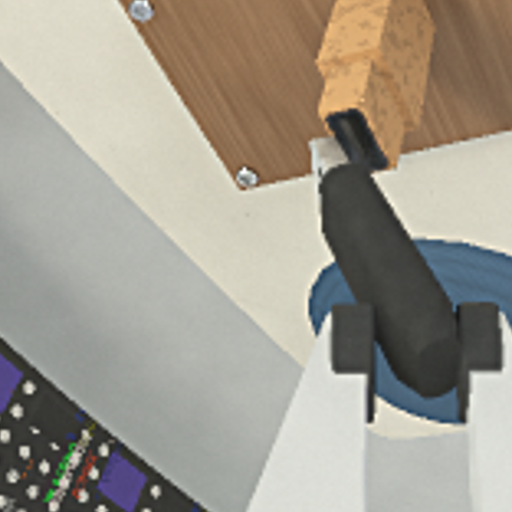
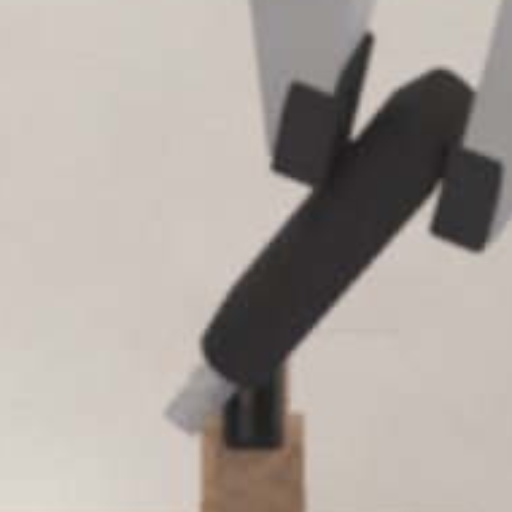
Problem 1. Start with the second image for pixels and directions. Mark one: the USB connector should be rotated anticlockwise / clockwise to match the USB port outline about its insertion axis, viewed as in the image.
anticlockwise
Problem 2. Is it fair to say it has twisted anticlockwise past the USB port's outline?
No
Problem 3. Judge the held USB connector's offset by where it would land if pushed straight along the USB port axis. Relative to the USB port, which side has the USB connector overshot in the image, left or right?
Left
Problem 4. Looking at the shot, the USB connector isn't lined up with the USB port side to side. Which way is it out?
Left
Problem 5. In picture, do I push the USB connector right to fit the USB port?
Yes
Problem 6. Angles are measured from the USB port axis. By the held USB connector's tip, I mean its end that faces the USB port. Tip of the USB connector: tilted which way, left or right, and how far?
29° to the left
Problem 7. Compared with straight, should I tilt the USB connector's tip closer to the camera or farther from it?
Closer to the camera.
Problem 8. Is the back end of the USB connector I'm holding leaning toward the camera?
Yes.
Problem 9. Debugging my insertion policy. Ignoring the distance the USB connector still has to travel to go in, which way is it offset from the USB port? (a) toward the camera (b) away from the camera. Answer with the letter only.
a
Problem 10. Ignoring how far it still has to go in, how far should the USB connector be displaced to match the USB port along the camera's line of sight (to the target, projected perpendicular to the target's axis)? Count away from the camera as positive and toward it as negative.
+1.3 mm
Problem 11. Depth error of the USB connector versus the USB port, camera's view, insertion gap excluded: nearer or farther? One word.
nearer
